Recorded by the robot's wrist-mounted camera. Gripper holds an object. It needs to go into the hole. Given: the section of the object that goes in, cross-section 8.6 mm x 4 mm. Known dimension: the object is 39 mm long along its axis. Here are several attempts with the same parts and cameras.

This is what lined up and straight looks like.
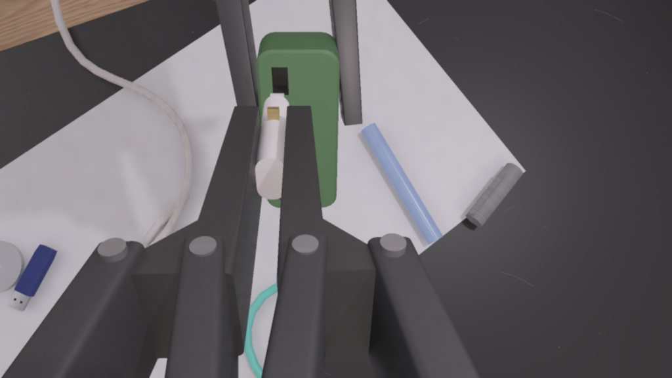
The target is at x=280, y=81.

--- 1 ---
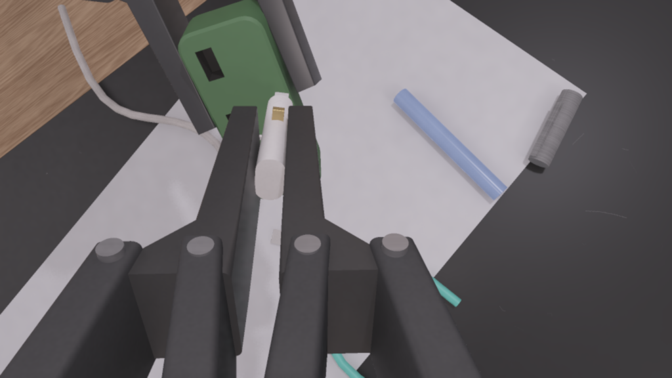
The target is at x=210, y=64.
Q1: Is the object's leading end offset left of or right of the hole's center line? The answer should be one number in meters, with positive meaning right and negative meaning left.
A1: 0.0227
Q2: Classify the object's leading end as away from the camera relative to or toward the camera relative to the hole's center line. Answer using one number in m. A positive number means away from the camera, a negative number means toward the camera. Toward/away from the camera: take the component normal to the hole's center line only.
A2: 0.0032
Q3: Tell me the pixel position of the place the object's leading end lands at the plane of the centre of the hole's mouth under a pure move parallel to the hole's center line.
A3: x=282, y=92
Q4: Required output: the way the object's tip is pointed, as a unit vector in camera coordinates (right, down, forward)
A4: [-0.01, -0.61, 0.79]

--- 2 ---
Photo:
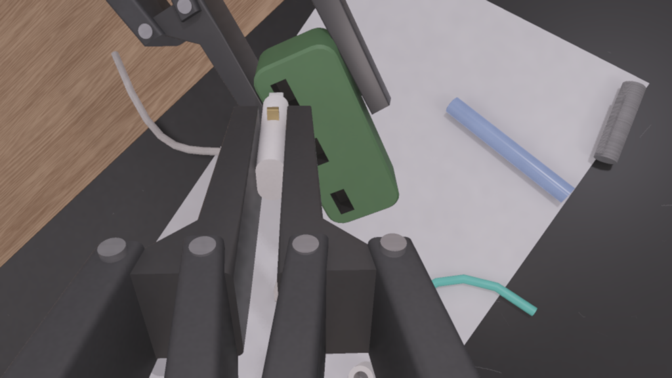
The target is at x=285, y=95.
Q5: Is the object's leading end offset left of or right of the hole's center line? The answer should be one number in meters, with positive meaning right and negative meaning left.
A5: -0.0021
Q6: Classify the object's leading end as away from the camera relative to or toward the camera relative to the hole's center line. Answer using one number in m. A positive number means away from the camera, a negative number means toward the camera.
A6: 0.0018
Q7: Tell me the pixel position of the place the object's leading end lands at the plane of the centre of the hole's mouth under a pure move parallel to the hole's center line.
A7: x=277, y=100
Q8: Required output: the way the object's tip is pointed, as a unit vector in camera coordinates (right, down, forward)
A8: [-0.05, -0.61, 0.79]

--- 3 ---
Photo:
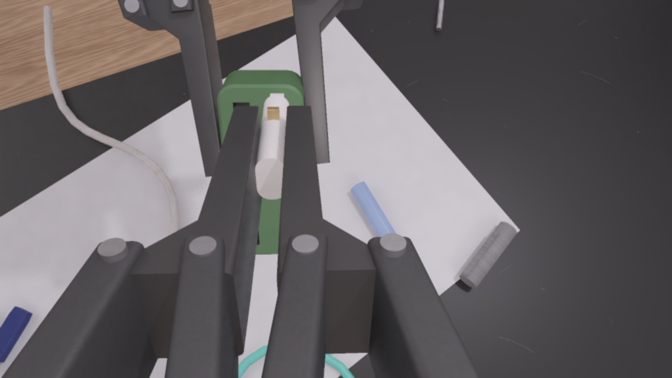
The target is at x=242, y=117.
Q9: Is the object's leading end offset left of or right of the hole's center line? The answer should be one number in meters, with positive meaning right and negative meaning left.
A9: 0.0095
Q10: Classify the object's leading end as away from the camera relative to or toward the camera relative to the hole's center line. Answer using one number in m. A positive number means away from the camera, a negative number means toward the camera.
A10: -0.0093
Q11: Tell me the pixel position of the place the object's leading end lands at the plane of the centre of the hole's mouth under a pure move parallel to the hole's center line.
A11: x=279, y=98
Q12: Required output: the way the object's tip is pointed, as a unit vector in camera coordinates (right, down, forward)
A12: [-0.04, -0.60, 0.80]

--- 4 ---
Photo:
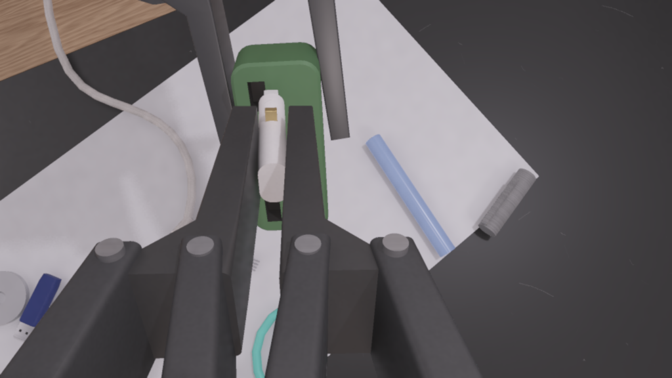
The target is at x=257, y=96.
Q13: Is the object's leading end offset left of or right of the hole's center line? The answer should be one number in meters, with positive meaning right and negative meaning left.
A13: 0.0042
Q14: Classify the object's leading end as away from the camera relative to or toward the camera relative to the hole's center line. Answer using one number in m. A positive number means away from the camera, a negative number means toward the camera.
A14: -0.0011
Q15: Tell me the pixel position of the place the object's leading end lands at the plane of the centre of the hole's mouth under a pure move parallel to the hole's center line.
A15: x=272, y=96
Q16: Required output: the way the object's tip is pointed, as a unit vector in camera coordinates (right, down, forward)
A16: [-0.10, -0.65, 0.75]

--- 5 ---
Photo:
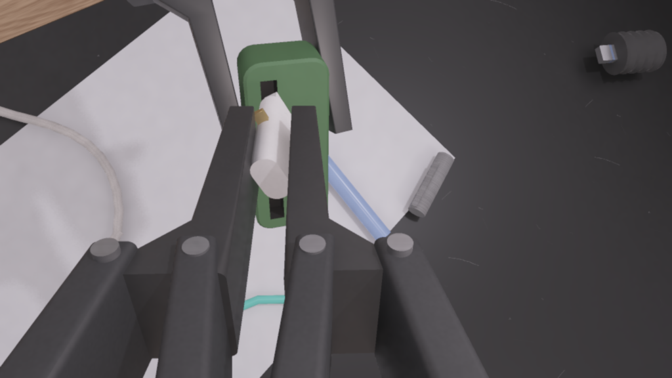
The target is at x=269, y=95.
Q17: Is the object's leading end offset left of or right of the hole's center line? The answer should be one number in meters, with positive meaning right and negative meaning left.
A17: 0.0016
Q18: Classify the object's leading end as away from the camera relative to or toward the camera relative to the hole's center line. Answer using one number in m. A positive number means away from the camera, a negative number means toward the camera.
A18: 0.0009
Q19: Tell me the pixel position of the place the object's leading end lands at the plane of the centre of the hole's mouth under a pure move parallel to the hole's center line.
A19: x=275, y=96
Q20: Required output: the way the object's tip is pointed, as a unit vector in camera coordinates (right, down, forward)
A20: [-0.04, -0.60, 0.80]

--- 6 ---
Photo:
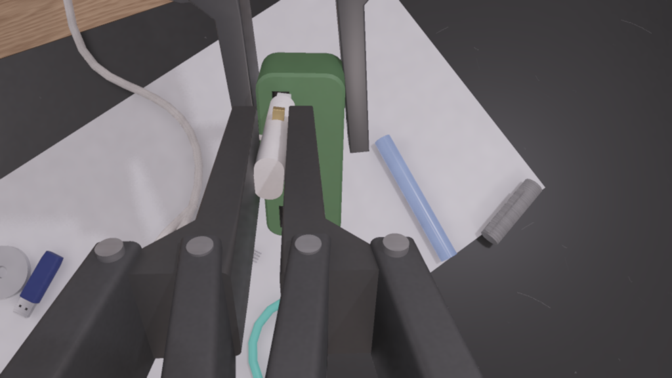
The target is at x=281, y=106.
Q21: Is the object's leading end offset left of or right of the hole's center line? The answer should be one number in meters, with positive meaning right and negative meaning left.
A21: 0.0007
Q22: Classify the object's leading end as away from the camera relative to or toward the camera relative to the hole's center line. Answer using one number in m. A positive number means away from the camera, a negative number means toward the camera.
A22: -0.0013
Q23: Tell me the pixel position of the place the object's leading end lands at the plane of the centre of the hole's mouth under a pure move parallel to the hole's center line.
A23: x=284, y=102
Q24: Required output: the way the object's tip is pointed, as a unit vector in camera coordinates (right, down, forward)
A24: [0.02, -0.60, 0.80]

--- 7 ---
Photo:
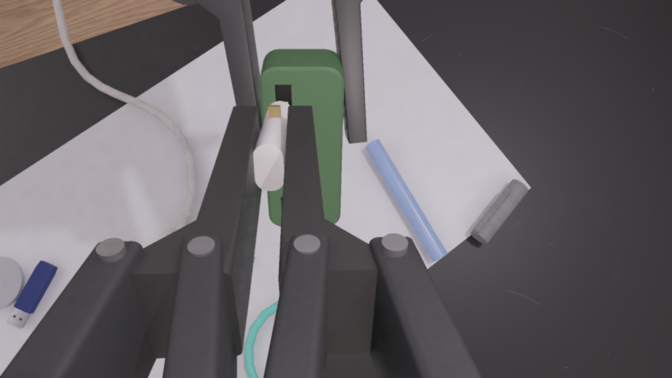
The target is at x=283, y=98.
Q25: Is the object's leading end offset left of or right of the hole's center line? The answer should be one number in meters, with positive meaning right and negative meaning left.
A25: 0.0002
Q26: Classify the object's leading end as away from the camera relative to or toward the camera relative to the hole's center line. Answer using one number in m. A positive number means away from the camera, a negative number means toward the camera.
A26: 0.0004
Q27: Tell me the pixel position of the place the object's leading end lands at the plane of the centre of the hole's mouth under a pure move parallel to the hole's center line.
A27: x=284, y=100
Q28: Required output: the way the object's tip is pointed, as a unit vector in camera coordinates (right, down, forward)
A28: [0.00, -0.46, 0.89]
